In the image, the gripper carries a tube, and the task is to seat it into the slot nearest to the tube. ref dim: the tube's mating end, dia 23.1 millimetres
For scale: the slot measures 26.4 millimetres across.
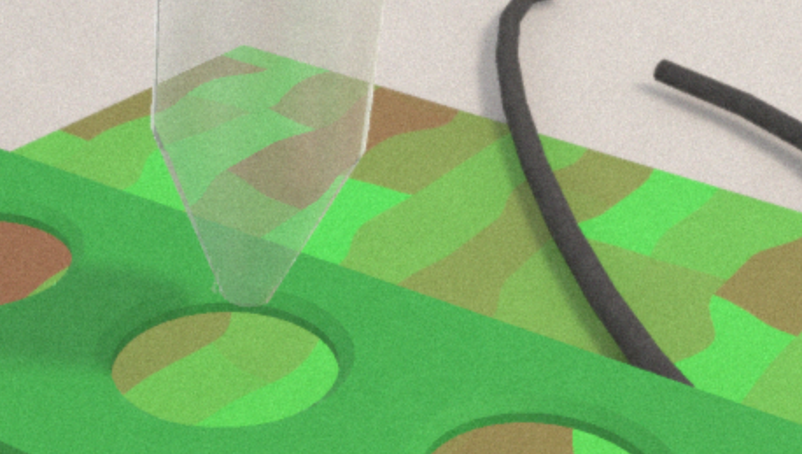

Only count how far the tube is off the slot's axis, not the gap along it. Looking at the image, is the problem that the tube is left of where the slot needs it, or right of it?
It's right of it.

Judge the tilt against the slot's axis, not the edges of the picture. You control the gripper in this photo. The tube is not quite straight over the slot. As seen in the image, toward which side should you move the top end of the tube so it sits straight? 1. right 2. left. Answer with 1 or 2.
2

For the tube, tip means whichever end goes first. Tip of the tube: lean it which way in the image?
Right

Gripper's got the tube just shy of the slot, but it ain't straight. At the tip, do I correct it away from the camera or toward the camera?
Toward

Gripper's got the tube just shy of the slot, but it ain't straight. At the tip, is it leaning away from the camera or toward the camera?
Away

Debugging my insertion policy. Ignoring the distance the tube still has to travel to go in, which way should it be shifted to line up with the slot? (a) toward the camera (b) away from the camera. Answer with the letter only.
a

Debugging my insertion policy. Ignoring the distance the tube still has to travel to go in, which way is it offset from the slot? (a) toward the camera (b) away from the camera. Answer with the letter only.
b

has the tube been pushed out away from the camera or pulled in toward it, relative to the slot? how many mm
pushed out away from the camera, 5.0 mm
